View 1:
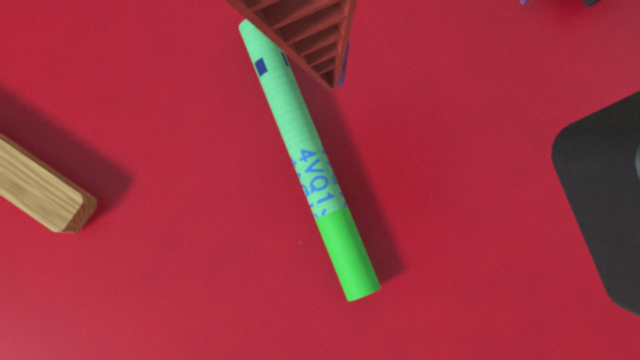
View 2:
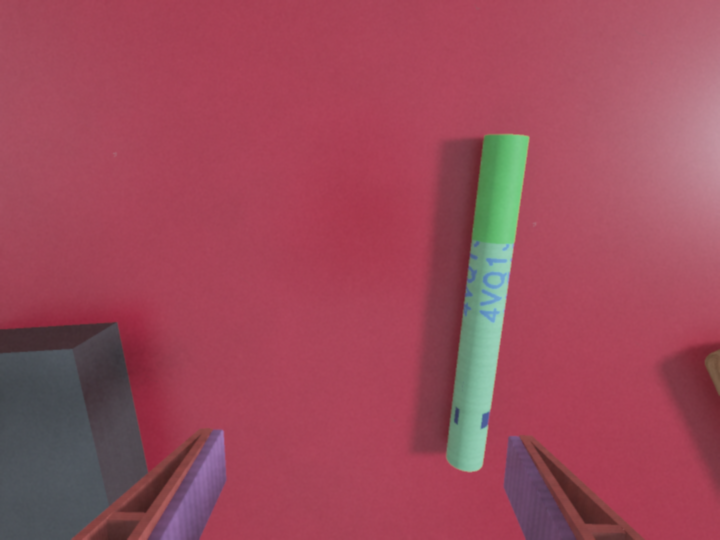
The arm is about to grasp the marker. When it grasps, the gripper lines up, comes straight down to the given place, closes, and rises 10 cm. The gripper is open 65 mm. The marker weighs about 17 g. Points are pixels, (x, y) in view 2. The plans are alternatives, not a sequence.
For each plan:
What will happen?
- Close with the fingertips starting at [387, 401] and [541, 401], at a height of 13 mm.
It slips out of the fingers as they lift.
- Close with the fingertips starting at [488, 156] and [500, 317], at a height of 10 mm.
A finger hits the marker on the way in.
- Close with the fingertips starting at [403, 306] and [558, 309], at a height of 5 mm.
It's held firmly, and lifts cleanly.
